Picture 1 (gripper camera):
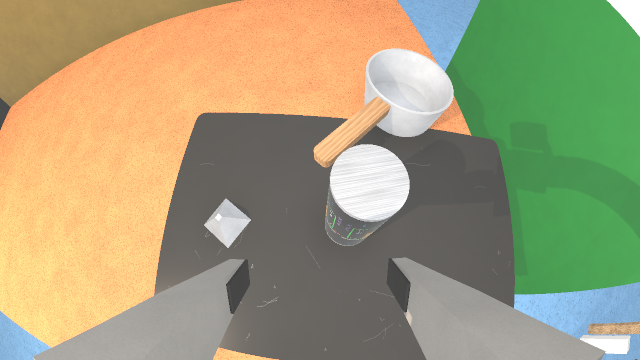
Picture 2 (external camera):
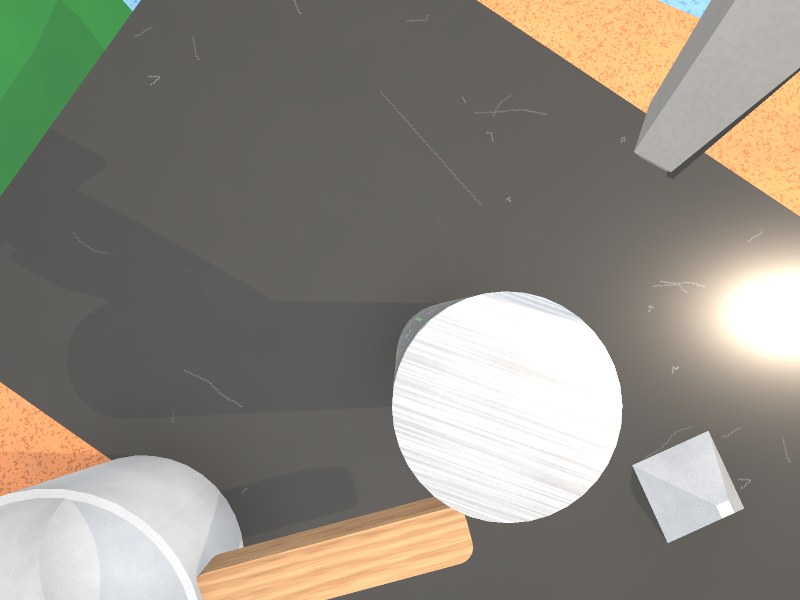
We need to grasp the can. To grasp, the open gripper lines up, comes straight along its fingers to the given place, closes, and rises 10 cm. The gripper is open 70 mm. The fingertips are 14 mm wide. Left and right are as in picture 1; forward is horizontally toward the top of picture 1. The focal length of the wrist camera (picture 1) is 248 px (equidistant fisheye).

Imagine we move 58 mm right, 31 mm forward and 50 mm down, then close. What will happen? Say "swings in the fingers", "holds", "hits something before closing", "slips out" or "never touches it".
hits something before closing

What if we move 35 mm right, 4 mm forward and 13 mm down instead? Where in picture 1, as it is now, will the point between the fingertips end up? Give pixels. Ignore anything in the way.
(380, 264)

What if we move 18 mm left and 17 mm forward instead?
(282, 239)

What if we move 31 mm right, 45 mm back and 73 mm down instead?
(358, 328)

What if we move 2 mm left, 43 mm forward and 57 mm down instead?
(315, 216)

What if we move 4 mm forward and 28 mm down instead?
(318, 267)

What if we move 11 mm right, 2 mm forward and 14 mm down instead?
(337, 269)

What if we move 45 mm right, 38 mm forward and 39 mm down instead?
(383, 217)

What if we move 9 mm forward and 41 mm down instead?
(318, 260)
